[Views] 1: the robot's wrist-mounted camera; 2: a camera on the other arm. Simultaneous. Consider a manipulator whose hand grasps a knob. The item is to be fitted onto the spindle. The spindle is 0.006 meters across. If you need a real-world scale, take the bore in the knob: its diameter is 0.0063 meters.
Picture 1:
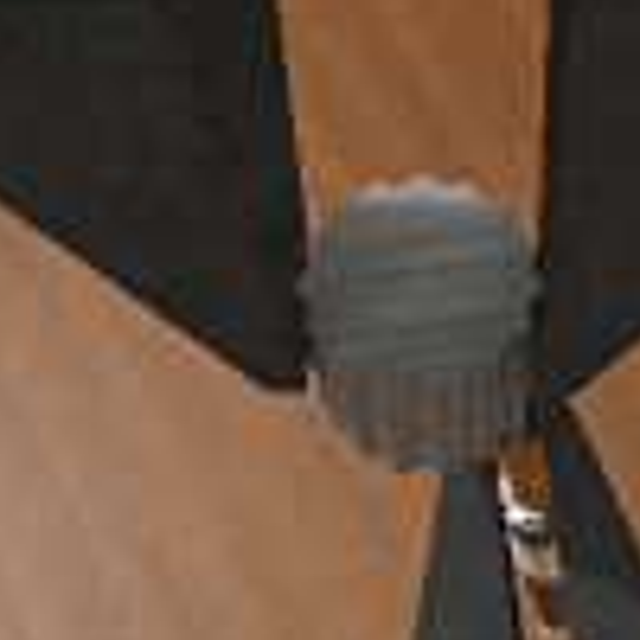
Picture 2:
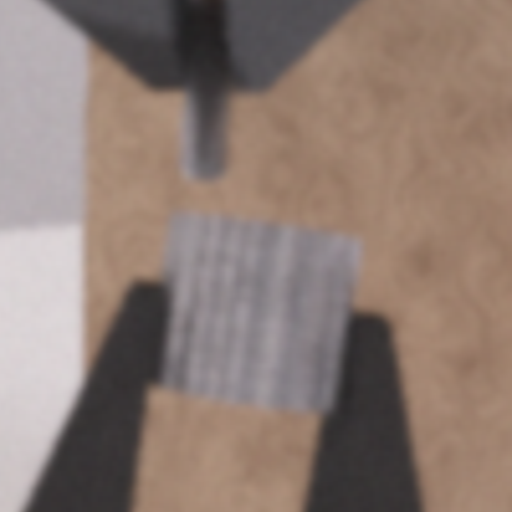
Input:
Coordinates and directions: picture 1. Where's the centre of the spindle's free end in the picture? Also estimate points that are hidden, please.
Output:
[501, 365]
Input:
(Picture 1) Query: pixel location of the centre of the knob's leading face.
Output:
[426, 375]
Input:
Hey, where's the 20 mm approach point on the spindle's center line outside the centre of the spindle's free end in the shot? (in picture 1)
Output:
[483, 291]
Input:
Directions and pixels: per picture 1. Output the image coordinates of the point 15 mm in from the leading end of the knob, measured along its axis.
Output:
[420, 302]
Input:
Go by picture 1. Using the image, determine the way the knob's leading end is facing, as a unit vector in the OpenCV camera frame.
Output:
[0.02, 0.34, 0.94]
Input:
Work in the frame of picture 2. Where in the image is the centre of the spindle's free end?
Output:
[204, 181]
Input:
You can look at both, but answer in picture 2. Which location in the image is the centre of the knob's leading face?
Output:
[266, 227]
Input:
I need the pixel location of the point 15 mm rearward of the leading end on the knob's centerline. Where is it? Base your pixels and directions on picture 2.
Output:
[247, 353]
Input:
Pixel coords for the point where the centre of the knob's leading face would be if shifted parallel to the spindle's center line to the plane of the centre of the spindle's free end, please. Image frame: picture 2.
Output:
[268, 179]
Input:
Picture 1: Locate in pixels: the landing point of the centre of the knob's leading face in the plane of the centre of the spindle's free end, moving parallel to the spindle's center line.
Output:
[433, 394]
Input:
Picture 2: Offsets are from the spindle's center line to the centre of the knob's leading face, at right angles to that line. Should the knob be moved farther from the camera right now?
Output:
Yes
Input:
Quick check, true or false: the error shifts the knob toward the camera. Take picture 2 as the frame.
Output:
True
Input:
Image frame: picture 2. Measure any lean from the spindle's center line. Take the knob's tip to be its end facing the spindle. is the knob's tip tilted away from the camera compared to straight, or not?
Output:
no
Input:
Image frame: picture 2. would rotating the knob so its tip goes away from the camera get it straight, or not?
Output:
yes
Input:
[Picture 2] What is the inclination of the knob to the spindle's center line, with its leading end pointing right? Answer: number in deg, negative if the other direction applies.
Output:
6
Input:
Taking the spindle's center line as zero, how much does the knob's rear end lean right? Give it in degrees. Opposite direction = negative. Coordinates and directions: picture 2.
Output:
-6
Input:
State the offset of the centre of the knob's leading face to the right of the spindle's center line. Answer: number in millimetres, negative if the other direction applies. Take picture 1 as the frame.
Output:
-7.9
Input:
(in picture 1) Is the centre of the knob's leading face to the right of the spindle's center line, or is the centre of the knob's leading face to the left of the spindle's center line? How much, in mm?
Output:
7.9 mm left
